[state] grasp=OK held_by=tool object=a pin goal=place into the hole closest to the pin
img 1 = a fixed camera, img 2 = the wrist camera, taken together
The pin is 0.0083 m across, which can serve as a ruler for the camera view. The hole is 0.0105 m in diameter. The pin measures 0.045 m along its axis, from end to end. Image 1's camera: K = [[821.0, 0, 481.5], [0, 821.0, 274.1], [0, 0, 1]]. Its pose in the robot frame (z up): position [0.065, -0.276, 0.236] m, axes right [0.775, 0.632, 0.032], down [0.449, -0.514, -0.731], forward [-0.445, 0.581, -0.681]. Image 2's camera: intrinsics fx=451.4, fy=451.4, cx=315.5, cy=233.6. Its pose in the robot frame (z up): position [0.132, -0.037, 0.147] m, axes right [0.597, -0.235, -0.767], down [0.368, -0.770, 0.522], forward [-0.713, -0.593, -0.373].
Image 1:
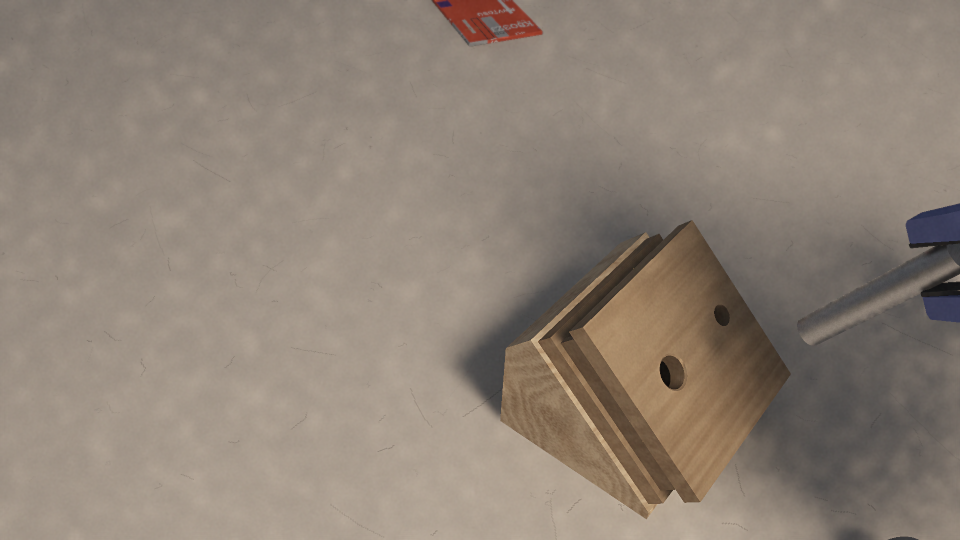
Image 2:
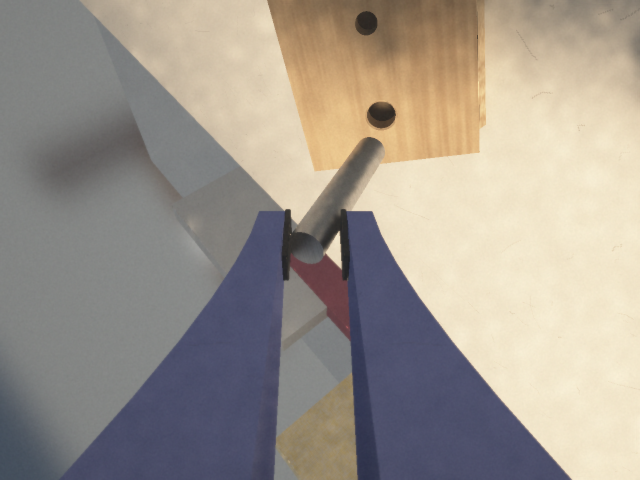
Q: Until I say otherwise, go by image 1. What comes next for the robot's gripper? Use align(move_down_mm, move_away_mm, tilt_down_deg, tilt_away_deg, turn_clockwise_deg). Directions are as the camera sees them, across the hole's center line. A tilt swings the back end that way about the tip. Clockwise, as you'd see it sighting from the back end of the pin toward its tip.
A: align(2.8, -9.3, 12, 2, 0)
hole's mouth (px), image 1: (673, 372)
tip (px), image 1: (808, 331)
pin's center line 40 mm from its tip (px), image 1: (938, 264)
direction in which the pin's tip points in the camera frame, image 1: [-0.46, 0.45, 0.77]
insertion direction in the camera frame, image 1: [-0.54, 0.25, 0.81]
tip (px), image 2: (370, 150)
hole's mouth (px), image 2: (381, 115)
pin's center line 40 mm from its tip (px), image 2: (315, 233)
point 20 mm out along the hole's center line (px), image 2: (376, 142)
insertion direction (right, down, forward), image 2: [0.18, -0.63, 0.75]
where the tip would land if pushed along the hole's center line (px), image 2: (381, 90)
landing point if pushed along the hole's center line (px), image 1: (691, 358)

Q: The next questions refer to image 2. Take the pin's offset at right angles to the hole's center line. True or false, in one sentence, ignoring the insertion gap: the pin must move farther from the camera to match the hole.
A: True, it must move farther from the camera.
